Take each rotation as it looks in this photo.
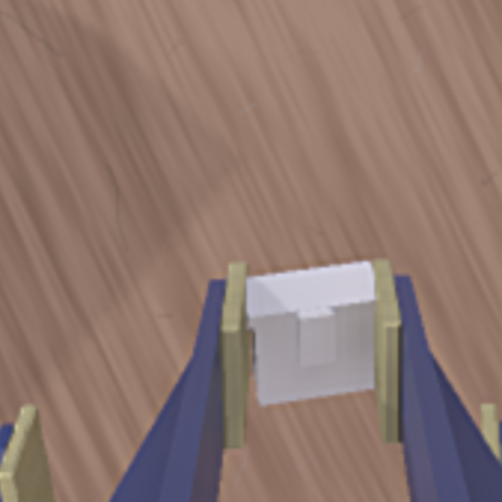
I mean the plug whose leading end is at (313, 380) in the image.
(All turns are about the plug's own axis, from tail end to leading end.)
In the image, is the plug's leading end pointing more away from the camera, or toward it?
Away

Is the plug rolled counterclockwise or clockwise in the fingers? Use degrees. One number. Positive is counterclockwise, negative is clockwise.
+9

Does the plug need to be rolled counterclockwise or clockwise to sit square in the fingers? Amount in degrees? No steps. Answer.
9° clockwise
